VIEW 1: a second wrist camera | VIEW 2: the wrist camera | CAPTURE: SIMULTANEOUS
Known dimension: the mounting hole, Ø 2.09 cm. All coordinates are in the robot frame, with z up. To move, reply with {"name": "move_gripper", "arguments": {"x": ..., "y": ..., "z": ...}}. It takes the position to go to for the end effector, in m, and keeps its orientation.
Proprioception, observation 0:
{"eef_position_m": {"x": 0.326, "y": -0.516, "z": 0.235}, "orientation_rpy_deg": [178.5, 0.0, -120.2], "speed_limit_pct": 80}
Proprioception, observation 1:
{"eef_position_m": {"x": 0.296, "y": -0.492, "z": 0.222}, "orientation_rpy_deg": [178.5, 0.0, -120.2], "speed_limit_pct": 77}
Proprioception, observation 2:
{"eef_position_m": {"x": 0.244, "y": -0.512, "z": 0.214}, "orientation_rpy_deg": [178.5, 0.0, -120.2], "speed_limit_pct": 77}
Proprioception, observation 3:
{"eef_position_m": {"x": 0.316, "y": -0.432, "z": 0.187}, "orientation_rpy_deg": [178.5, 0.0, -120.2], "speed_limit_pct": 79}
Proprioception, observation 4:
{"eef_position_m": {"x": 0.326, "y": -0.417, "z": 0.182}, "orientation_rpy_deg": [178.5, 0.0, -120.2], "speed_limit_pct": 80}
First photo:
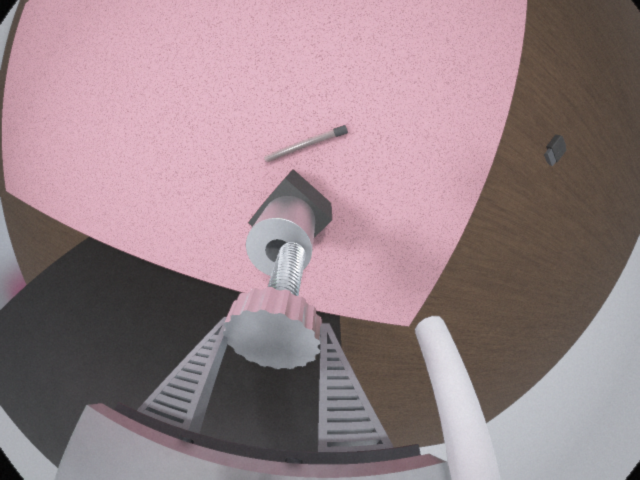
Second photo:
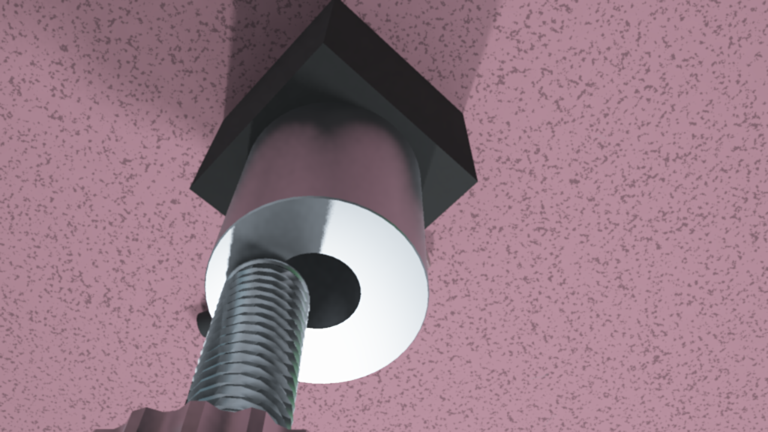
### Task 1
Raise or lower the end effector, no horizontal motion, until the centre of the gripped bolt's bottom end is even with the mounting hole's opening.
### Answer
{"name": "move_gripper", "arguments": {"x": 0.326, "y": -0.417, "z": 0.180}}
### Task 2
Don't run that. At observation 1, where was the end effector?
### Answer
{"x": 0.296, "y": -0.492, "z": 0.222}
